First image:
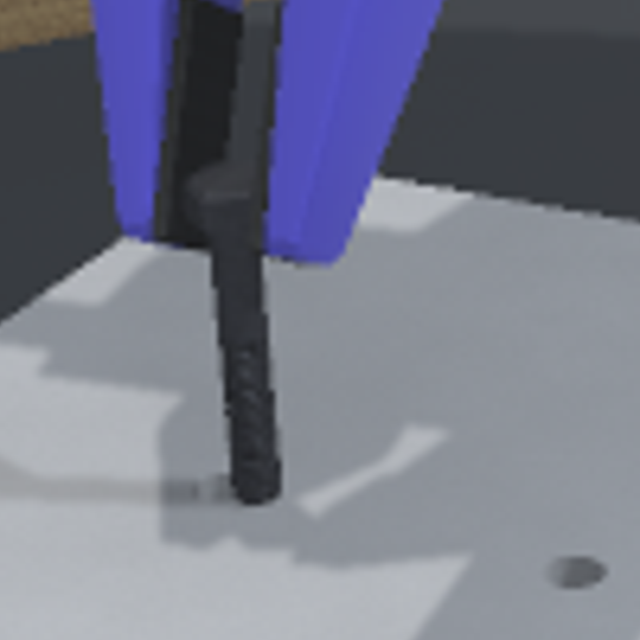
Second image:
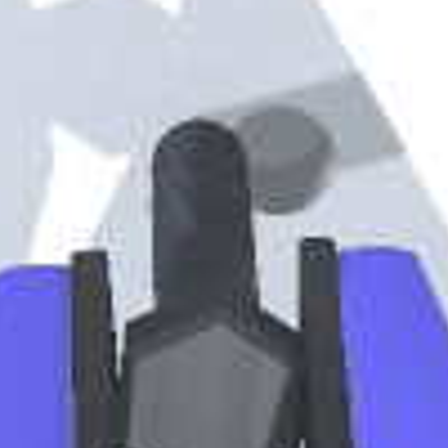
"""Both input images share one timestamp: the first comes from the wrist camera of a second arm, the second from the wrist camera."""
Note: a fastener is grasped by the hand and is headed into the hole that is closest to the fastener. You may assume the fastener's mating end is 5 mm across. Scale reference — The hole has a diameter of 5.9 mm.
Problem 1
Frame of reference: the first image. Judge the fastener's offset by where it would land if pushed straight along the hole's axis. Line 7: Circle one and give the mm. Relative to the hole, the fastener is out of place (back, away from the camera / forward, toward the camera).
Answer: Forward, toward the camera, 2.1 mm

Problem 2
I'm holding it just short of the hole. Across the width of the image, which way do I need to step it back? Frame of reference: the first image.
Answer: To the left.

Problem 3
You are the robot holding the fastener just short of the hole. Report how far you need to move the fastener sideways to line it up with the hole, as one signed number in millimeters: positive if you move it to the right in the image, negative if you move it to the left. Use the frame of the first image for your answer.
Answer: -3.6 mm
